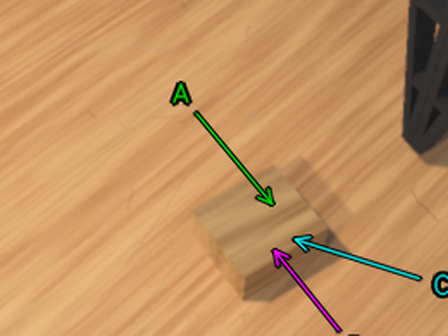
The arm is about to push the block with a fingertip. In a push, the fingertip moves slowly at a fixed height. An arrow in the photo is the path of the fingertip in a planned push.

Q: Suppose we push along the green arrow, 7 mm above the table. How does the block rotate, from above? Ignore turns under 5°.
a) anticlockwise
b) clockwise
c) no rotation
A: b
